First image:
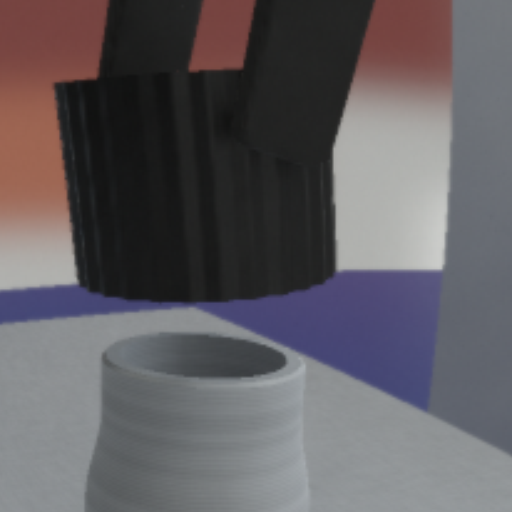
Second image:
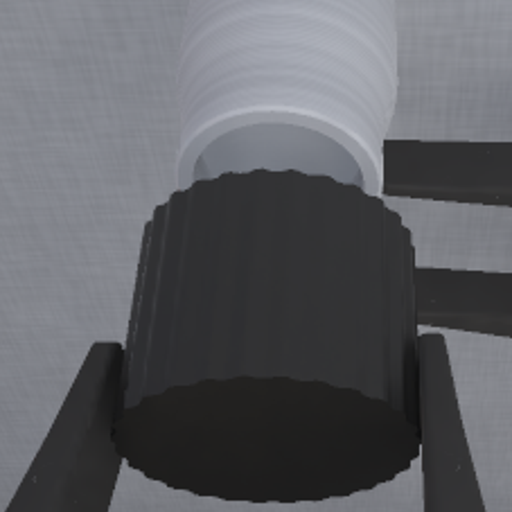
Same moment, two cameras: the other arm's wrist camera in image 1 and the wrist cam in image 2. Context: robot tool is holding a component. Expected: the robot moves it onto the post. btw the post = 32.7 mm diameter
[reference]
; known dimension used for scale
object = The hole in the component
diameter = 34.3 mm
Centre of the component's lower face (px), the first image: (206, 270)
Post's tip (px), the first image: (203, 354)
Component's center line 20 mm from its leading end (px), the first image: (196, 141)
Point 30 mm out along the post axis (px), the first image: (207, 164)
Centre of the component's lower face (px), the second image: (280, 254)
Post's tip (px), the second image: (279, 186)
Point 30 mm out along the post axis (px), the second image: (265, 343)
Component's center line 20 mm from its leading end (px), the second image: (272, 374)
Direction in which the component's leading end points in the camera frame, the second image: [-0.02, -0.81, 0.59]
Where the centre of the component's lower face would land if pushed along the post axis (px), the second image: (285, 187)
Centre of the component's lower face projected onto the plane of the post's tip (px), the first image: (204, 356)

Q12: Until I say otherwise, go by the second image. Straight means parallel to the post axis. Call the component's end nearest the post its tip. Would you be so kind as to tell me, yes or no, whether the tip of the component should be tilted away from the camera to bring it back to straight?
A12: Yes

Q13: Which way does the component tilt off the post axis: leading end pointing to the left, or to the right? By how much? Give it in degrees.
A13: 1.0° left
